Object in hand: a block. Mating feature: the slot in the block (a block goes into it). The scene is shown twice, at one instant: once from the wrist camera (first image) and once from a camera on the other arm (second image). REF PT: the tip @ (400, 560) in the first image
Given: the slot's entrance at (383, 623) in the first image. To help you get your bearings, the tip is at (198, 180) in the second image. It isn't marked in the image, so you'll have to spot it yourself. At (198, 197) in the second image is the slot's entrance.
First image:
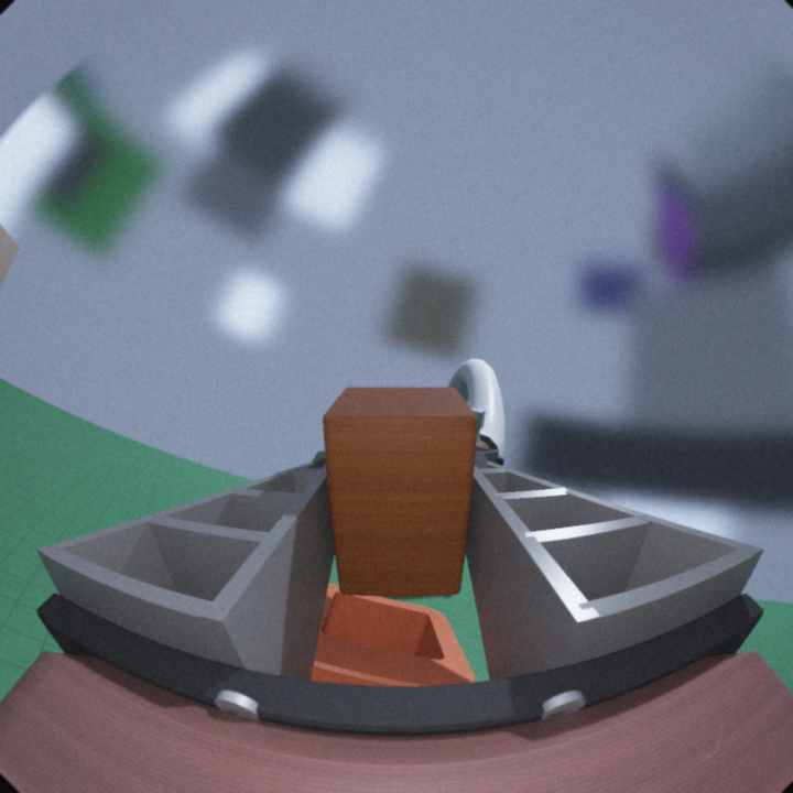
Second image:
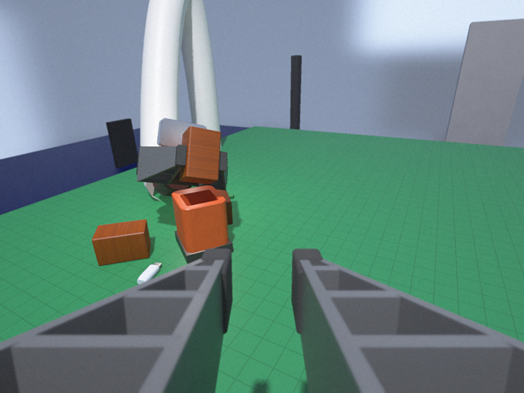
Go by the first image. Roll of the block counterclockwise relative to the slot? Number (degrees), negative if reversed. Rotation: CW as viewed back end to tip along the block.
0
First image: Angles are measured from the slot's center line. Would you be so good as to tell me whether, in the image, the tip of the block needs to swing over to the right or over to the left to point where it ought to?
It needs to swing 12° over to the left.
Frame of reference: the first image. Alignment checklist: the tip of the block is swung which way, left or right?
right
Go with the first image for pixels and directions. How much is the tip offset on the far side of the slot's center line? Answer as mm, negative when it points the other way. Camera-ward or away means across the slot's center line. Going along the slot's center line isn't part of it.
5
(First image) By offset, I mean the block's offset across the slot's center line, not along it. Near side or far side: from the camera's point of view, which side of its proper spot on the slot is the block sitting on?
Far side
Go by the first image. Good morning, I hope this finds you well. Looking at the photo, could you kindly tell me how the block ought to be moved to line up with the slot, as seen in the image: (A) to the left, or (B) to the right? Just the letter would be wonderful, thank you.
B
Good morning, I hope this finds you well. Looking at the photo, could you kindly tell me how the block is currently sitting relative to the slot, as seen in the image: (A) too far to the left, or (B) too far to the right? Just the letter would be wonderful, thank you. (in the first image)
A
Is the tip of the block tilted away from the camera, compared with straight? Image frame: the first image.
Yes
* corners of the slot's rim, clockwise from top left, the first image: (335, 590), (428, 613), (446, 660), (320, 633)
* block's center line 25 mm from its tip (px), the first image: (400, 489)
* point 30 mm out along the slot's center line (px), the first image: (411, 534)
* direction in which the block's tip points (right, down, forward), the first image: [0.00, 0.98, 0.21]
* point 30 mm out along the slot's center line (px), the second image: (195, 170)
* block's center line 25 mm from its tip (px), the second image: (199, 156)
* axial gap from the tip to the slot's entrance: 20 mm
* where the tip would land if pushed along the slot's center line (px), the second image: (200, 198)
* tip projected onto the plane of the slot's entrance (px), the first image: (382, 617)
